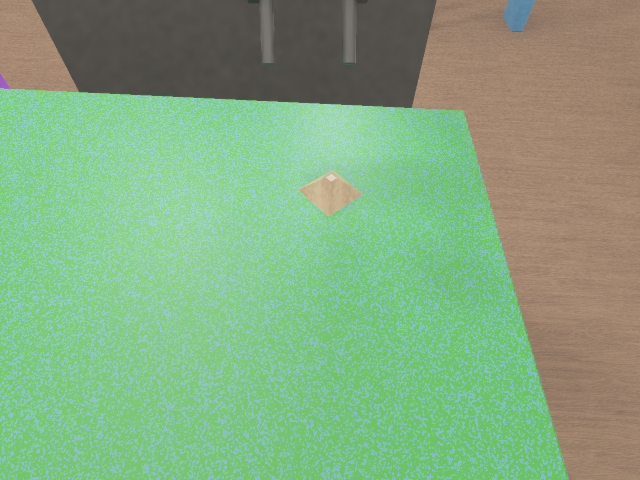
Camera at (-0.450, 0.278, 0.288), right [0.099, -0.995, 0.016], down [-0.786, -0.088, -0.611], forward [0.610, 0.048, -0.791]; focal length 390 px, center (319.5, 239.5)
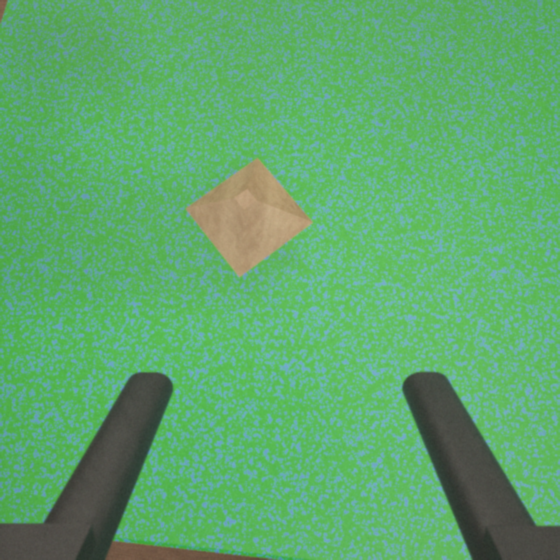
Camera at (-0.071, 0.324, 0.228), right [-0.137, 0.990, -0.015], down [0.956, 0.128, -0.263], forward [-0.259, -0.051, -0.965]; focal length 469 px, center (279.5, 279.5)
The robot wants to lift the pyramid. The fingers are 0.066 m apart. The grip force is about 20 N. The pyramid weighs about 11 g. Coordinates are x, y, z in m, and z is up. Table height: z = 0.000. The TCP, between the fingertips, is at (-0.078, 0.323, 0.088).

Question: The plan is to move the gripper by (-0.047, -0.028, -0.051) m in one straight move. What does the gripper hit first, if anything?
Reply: Nothing

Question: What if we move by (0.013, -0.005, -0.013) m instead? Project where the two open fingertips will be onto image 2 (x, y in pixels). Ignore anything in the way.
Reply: (160, 426) and (372, 427)

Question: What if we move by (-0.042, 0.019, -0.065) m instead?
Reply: (269, 301) and (417, 301)

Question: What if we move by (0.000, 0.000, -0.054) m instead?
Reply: (205, 391) and (369, 391)

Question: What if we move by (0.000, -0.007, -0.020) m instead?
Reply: (169, 384) and (367, 384)

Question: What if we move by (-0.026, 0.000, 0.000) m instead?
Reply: (190, 300) and (406, 299)

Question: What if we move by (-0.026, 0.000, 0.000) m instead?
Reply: (190, 299) and (406, 299)

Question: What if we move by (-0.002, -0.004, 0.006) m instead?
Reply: (157, 376) and (393, 376)
